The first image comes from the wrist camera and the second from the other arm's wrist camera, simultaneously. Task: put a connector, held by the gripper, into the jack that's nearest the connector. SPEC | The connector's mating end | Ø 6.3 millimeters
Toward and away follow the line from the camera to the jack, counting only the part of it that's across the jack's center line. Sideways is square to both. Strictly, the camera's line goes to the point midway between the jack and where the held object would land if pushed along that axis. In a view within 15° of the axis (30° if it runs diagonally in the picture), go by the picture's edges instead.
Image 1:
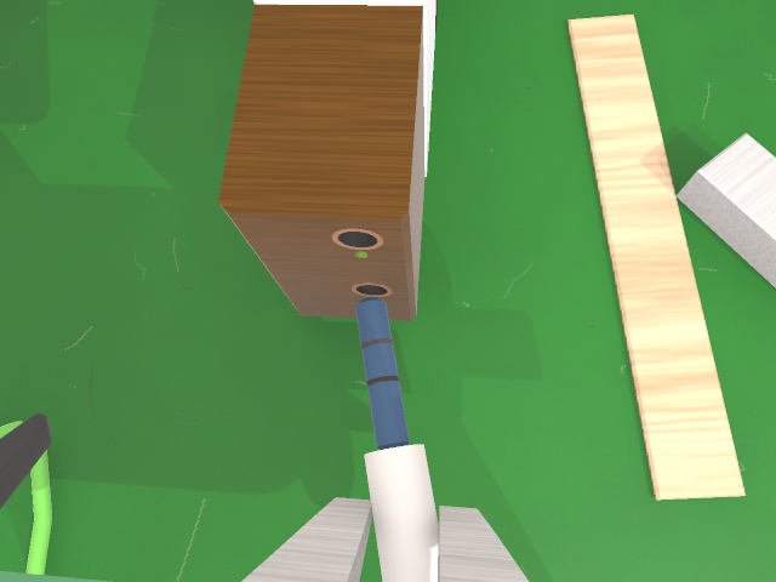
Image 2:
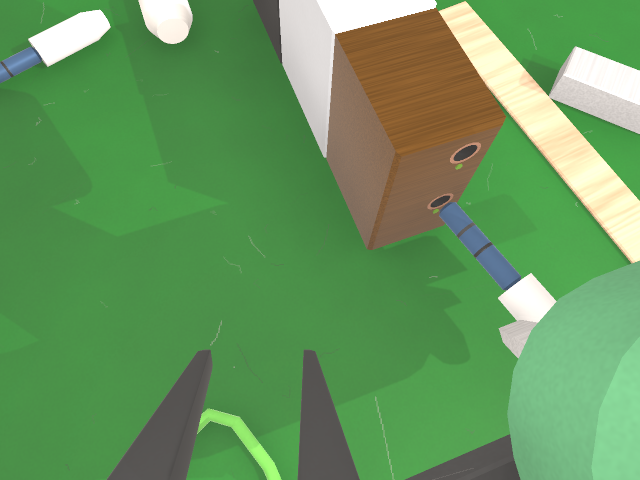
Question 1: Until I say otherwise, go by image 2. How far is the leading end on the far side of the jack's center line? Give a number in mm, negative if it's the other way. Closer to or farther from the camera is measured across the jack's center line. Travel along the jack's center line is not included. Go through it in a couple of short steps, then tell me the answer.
Image 2: leading end at [445, 207], jack at [440, 201]
Image 1: leading end at [369, 301], jack at [371, 290]
Let g be the gap along the axis, d the offset away from image 2's camera, and s the offset to the right in image 2
s ≈ 0.6 mm
In image 2 it looks 2.2 mm out along the axis: 0.94 g + 0.34 d = 2.2
In image 1 it looks -0.2 mm across the axis (right is positive): 0.54 d + 0.84 s = -0.2
Solving: g = 2.8 mm, d = -1.3 mm
Answer: -1.3
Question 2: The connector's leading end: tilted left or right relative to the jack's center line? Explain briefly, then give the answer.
Leading end at [445, 207]
30 mm back along its center line: [514, 285]
If it were straight, that would be at [493, 296]
The difference has a component of 23.7 px right
At about 3.71 px/mm, that's 23.7 / 3.71 = 6.4 mm
Its tail end leans asin(6.4 / 30) = 12° that way, so its leading end points left
Answer: left
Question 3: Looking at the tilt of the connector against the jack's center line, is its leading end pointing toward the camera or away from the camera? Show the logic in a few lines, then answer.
If it were straight, the connector would be seen about 71° from end-on
It's seen about 77° from end-on
Its tail end leans 77 - 71 = 6° away from the camera, so its leading end points toward the camera
Answer: toward
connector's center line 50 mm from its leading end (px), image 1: [412, 565]
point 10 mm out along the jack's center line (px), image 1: [367, 336]
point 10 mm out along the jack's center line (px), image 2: [455, 229]
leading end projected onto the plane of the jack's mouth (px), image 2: [441, 199]
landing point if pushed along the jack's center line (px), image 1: [370, 287]
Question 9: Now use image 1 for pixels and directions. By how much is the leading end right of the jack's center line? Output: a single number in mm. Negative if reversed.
-0.2
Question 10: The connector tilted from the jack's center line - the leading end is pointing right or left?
left
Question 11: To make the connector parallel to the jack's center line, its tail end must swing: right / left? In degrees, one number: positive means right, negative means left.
-14
